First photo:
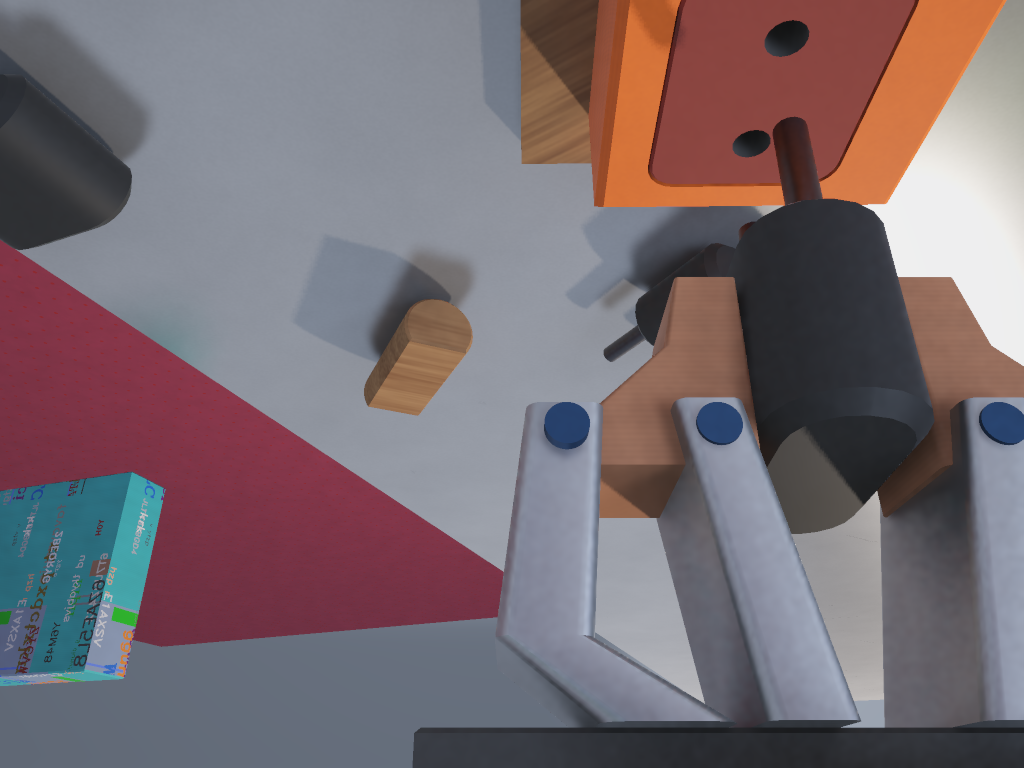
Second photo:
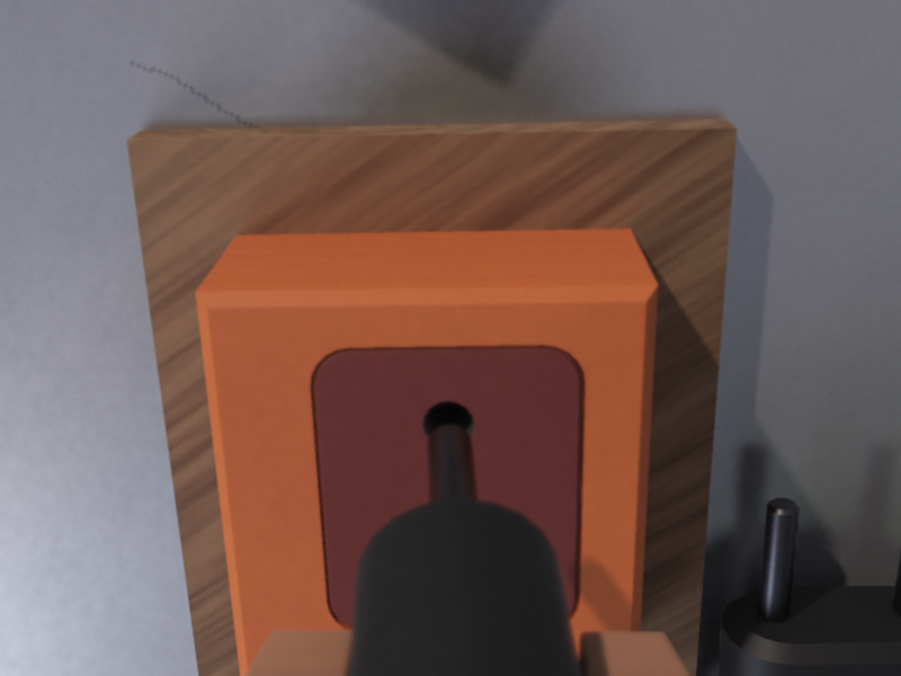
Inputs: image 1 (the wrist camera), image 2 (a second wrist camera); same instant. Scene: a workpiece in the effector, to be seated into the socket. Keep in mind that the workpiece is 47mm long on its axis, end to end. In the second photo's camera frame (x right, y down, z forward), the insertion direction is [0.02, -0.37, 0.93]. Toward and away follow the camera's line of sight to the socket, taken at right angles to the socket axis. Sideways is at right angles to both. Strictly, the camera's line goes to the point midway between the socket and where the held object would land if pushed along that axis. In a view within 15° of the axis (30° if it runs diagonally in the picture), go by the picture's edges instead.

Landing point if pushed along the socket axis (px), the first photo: (757, 119)

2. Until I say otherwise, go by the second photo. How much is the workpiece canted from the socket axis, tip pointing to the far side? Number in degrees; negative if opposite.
-4
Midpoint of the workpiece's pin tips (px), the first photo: (769, 182)
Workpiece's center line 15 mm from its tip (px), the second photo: (456, 617)
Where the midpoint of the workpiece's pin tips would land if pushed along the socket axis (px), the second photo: (452, 463)

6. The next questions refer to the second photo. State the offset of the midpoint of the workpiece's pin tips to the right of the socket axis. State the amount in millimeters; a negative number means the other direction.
0
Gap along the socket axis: 12 mm
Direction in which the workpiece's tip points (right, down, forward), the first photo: [0.06, -0.84, 0.54]
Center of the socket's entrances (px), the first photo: (767, 95)
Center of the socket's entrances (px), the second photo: (450, 498)
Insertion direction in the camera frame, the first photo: [0.00, -0.88, 0.48]

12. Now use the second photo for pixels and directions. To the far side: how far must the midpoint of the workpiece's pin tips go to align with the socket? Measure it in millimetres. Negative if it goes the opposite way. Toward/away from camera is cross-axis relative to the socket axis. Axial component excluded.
5

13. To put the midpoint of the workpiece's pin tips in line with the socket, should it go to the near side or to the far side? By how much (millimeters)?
5 mm to the far side

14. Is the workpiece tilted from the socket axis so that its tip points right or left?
Left

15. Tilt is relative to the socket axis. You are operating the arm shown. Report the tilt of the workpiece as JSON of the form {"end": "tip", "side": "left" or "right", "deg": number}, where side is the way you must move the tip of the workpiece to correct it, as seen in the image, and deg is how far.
{"end": "tip", "side": "right", "deg": 3}
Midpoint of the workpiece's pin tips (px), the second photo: (450, 519)
